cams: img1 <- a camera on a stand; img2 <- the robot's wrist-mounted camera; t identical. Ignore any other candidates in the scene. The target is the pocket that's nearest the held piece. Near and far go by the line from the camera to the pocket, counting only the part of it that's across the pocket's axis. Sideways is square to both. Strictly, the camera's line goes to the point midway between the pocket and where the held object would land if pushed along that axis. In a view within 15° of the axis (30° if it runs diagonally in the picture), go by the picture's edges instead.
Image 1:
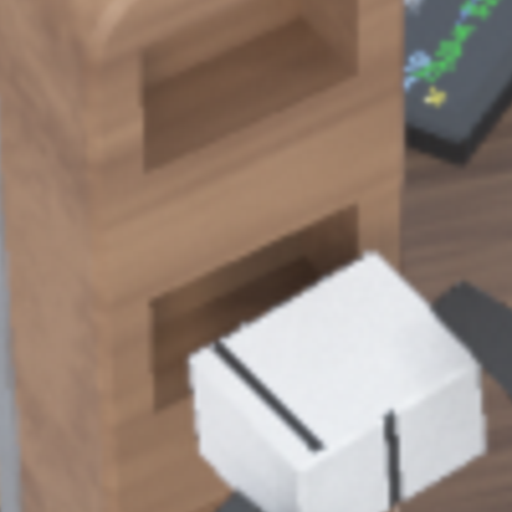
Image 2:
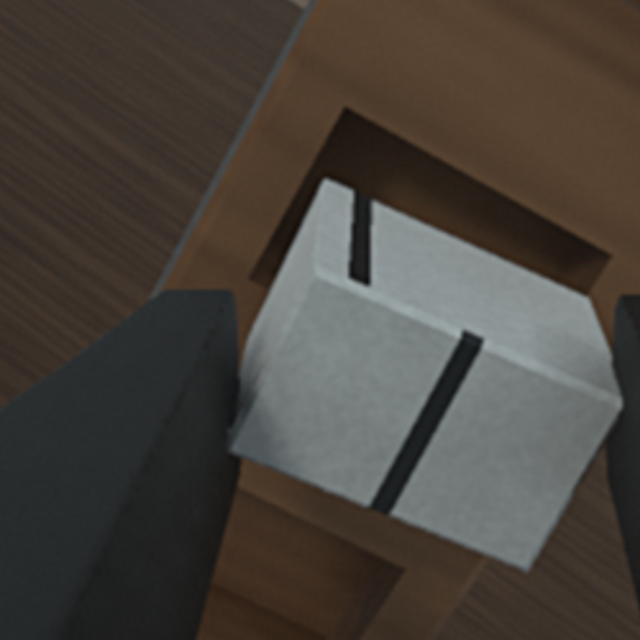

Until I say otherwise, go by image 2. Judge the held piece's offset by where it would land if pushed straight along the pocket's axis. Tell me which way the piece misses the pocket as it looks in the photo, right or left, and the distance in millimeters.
Left, 1.0 millimeters
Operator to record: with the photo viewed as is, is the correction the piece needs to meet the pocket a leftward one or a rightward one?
Rightward
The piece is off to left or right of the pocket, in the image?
Left
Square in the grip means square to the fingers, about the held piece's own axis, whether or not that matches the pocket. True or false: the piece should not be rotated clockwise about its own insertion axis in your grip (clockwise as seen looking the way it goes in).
True
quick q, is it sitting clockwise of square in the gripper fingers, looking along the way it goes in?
yes
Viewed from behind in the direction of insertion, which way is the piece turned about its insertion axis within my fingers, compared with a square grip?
Clockwise
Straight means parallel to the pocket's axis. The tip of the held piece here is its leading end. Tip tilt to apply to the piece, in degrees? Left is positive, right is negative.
-2°
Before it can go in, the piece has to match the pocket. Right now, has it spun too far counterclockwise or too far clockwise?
counterclockwise
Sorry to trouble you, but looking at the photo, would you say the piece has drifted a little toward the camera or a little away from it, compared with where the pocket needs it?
away
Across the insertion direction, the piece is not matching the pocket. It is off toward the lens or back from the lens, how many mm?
Back from the lens, 2.7 mm.
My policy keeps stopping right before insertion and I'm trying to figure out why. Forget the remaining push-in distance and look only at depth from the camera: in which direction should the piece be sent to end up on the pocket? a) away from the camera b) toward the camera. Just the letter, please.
b
